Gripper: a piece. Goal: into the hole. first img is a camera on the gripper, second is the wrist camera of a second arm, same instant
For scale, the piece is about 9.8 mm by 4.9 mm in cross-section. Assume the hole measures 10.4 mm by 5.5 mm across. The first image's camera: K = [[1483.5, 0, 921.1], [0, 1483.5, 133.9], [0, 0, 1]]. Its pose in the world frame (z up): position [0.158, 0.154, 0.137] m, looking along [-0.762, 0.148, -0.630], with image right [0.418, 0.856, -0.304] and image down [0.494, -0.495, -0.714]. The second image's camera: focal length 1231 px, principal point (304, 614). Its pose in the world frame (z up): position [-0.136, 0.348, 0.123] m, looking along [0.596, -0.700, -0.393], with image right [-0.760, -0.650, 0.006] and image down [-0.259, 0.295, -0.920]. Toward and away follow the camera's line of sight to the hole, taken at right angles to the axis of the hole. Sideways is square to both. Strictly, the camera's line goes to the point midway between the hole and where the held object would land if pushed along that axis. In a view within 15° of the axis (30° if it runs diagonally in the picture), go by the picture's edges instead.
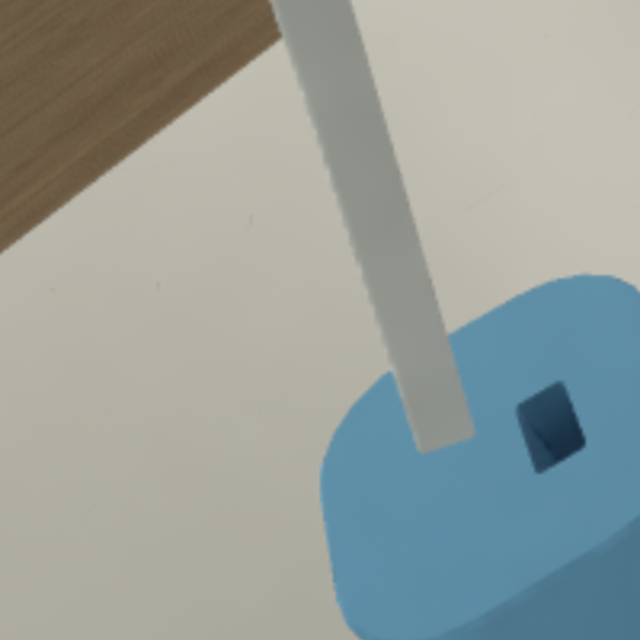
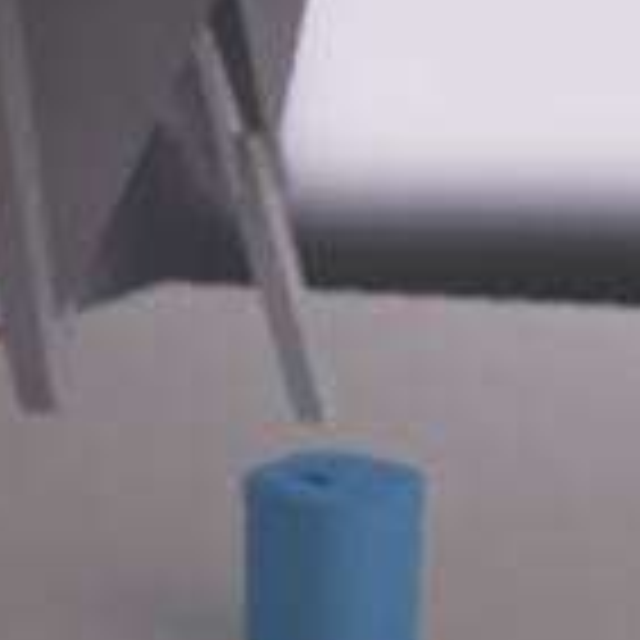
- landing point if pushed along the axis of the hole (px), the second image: (316, 469)
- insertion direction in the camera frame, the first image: [0.30, 0.71, 0.63]
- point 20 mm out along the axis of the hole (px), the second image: (314, 395)
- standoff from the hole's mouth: 12.6 mm
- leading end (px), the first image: (437, 406)
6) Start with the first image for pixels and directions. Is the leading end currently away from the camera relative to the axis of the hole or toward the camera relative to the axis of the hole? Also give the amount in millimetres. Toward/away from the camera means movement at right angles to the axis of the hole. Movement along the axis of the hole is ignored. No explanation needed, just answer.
toward, 2.6 mm
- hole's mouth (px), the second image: (313, 477)
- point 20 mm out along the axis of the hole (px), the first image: (446, 293)
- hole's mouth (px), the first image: (549, 425)
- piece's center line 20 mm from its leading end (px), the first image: (387, 242)
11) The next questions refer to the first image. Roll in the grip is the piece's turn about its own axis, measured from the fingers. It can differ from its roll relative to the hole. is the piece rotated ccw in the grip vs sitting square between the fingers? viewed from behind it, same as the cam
yes
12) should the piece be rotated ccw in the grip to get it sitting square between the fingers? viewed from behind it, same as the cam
no
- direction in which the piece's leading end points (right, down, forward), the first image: [0.00, 0.78, 0.63]
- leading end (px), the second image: (317, 419)
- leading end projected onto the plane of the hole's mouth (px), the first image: (505, 485)
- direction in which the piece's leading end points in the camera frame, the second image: [0.26, 0.81, 0.52]
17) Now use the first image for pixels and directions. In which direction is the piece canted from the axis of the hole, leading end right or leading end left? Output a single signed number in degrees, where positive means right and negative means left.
-15.3
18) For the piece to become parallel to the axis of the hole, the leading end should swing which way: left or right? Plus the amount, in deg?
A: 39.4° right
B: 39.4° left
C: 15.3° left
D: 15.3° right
D
